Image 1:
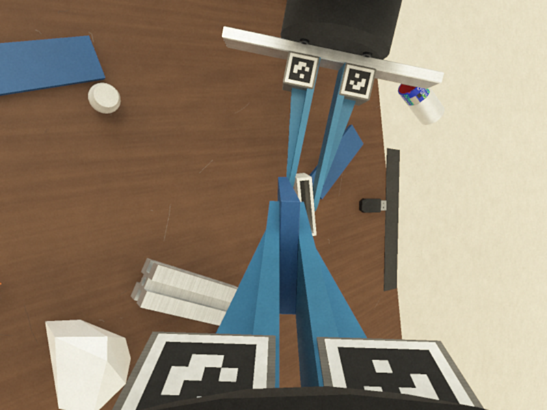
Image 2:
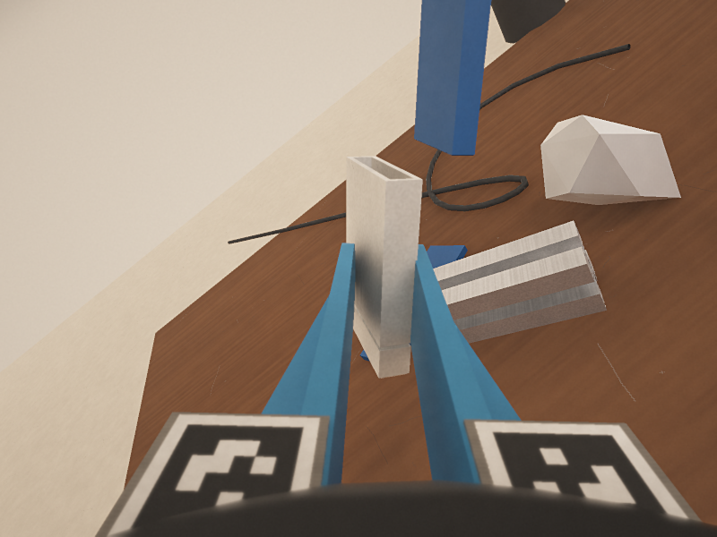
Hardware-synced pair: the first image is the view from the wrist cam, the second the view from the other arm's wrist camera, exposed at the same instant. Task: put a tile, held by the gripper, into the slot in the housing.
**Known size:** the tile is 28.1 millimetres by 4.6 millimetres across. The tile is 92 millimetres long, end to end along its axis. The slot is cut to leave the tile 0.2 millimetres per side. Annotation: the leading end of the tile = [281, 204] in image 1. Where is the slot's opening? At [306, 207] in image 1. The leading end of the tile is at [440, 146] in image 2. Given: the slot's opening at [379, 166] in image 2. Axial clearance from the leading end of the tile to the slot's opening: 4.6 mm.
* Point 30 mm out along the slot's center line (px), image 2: [384, 14]
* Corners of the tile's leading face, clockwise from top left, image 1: [278, 176], [287, 177], [285, 231], [276, 231]
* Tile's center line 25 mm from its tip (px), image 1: [282, 212]
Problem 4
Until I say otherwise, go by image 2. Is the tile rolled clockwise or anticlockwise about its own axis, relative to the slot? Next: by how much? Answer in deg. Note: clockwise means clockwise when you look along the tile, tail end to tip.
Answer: 7° clockwise
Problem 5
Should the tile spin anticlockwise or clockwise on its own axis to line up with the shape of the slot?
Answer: Anticlockwise
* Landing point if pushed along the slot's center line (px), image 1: [281, 203]
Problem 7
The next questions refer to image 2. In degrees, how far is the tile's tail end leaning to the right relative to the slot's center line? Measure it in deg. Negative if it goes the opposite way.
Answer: 0
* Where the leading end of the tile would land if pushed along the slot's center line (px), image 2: [438, 167]
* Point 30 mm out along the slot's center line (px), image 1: [312, 217]
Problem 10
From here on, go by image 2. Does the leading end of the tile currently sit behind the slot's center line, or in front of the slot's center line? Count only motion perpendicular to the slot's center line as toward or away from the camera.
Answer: Behind
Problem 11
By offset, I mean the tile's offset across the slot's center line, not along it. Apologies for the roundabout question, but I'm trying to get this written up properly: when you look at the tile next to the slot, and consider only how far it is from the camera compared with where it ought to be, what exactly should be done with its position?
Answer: Move it closer to the camera
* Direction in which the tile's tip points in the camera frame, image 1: [0.01, -0.15, 0.99]
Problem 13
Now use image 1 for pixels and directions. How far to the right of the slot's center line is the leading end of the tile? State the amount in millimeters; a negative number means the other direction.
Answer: -13.2
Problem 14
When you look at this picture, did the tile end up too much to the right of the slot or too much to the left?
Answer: left
